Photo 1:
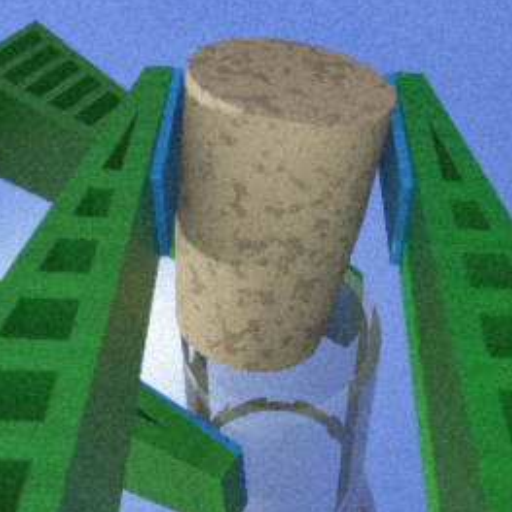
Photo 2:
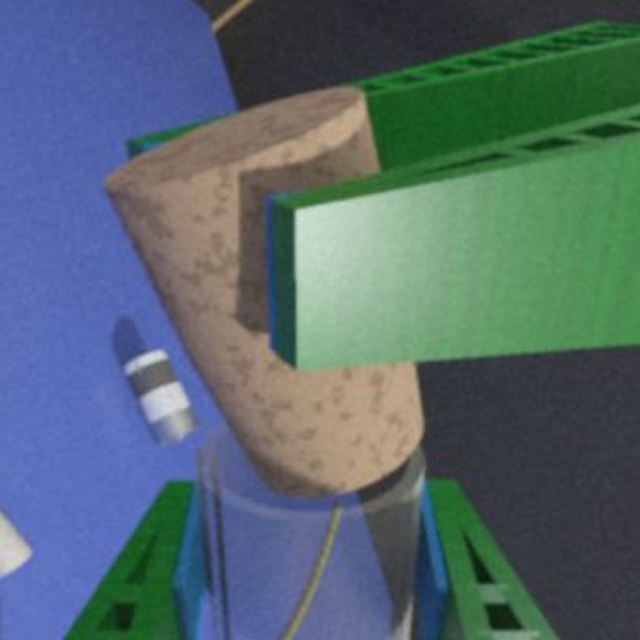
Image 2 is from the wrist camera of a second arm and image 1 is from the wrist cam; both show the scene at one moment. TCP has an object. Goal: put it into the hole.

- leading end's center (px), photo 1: (249, 315)
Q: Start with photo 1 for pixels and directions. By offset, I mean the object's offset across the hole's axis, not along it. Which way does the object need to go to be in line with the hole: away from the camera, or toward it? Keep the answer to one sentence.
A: It needs to go away from the camera.
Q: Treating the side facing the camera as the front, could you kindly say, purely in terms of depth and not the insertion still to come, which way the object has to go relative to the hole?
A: Toward the back
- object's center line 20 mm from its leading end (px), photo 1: (268, 207)
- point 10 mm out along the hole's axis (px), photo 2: (310, 391)
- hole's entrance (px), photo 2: (310, 453)
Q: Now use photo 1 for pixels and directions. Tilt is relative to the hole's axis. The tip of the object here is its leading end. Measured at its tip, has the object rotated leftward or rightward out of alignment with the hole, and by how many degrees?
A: Leftward, 8°
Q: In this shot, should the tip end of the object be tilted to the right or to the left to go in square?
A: It should be tilted to the right.
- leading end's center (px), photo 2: (337, 442)
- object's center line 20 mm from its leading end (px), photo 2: (292, 312)
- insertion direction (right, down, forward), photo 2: [0.00, 0.86, 0.51]
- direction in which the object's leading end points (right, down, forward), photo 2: [0.30, 0.81, 0.51]
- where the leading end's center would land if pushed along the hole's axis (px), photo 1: (249, 330)
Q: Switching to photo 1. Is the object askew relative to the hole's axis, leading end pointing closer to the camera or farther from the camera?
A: closer
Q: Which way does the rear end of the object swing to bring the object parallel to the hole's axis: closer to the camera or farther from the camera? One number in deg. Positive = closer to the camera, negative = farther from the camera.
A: 15
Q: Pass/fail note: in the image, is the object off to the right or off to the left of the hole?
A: Off to the left
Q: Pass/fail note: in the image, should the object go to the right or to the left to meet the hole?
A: To the right
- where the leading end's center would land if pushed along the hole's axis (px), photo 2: (337, 466)
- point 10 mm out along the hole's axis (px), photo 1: (281, 285)
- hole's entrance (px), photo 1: (280, 324)
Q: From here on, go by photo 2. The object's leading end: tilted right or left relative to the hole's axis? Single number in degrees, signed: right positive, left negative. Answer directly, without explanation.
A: 17
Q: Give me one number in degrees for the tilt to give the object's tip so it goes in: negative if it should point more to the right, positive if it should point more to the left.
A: +17°
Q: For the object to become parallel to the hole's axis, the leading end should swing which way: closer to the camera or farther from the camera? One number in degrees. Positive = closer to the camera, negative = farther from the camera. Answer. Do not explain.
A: 2
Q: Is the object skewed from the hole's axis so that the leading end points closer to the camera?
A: no
